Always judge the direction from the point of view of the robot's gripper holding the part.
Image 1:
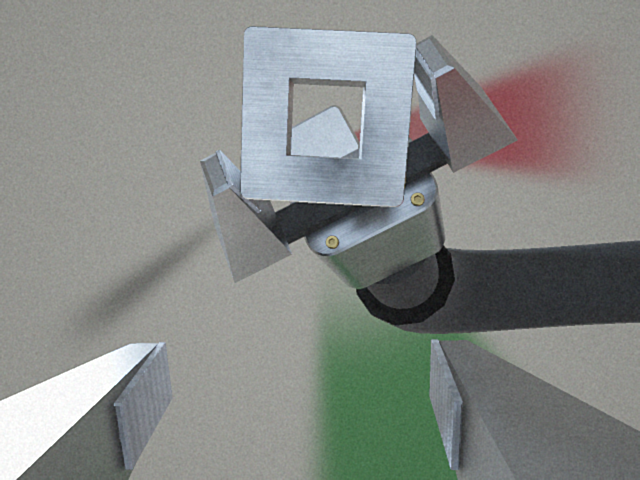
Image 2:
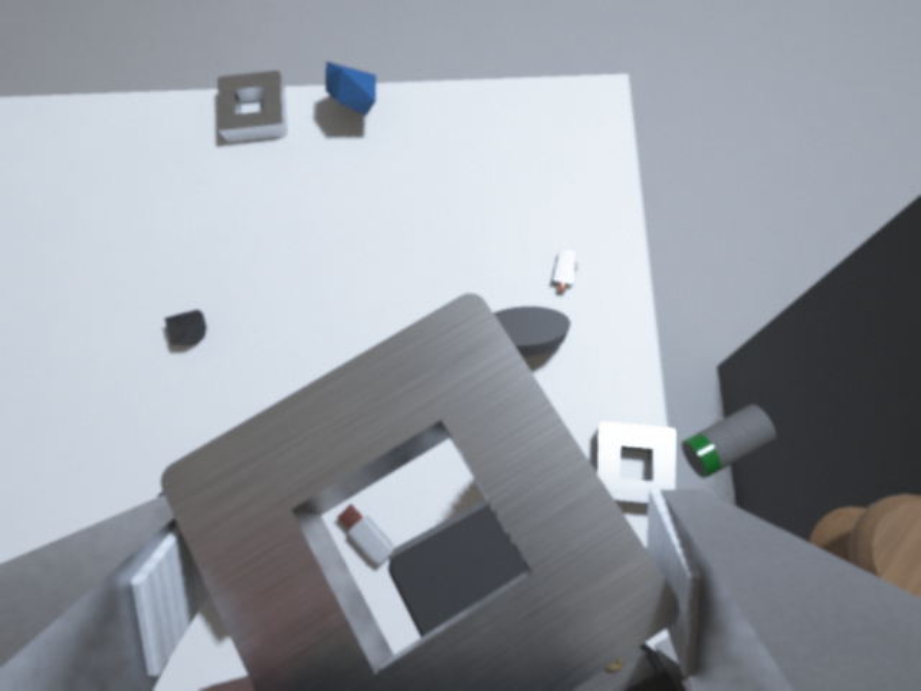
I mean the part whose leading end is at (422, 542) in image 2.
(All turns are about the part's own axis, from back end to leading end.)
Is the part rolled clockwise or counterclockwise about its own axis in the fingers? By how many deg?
Counterclockwise, 30°
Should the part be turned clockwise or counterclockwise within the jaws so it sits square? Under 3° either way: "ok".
Clockwise
